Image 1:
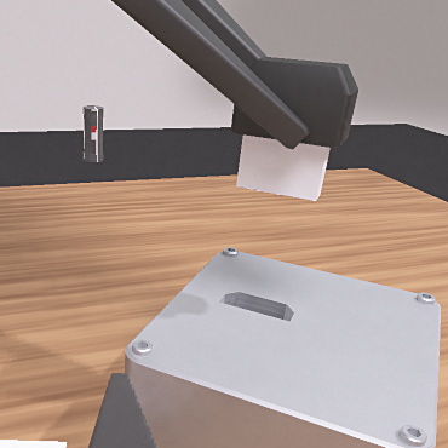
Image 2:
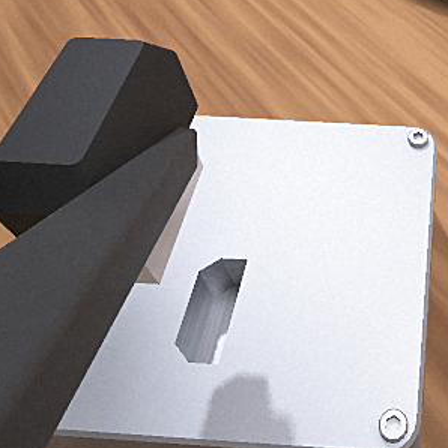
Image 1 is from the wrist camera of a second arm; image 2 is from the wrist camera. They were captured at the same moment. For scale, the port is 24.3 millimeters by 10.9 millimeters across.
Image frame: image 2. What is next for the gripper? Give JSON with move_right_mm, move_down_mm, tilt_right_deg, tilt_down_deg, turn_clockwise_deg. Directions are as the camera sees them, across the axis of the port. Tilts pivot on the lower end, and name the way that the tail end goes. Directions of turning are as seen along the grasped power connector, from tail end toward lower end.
{"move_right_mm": 0.0, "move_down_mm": 0.0, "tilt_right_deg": 0, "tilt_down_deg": 0, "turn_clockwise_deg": 0}
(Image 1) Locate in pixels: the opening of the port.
[258, 304]
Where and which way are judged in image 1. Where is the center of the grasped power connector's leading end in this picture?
[279, 189]
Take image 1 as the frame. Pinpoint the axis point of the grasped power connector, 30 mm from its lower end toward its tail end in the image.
[298, 82]
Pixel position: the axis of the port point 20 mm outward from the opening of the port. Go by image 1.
[268, 250]
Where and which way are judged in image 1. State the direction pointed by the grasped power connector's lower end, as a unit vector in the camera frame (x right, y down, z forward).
[-0.05, 0.86, 0.51]
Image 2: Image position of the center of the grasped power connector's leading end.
[155, 219]
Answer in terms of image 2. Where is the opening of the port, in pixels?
[210, 307]
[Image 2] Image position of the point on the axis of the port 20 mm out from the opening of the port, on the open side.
[186, 269]
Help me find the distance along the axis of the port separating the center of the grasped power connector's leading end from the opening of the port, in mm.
40 mm
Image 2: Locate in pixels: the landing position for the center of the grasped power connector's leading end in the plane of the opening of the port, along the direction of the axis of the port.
[210, 307]
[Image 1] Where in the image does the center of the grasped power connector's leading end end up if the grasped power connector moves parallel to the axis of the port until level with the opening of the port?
[258, 304]
